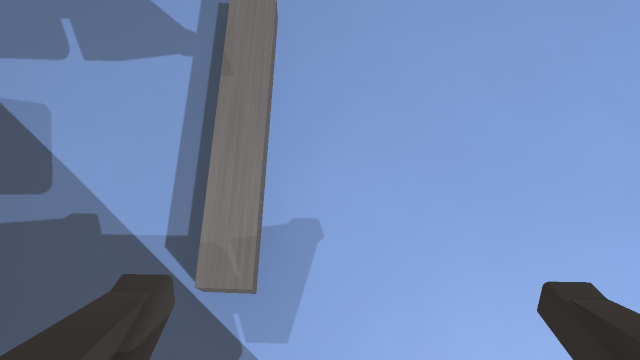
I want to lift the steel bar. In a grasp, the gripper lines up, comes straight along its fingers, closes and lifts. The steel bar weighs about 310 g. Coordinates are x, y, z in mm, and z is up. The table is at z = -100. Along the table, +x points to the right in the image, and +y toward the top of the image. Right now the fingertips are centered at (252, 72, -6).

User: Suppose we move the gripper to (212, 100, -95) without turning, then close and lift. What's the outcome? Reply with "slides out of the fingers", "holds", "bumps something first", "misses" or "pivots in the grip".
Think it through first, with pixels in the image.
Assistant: Open fingertips: (136, 241) and (315, 244)
Their height above the table: 5 mm
Way in: clear.
The fingers overlap it by 15 mm from their tips.
Width at the pads: 20 mm
Once gripped, the pads press on it head-on.
Weight: about 310 g
Center of mass: (242, 132)
The pads can hold that.
Answer: holds

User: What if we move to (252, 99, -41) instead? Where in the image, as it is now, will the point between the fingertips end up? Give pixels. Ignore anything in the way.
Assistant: (339, 206)

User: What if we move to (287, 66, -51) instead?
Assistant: (463, 331)

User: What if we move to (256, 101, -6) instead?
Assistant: (373, 151)
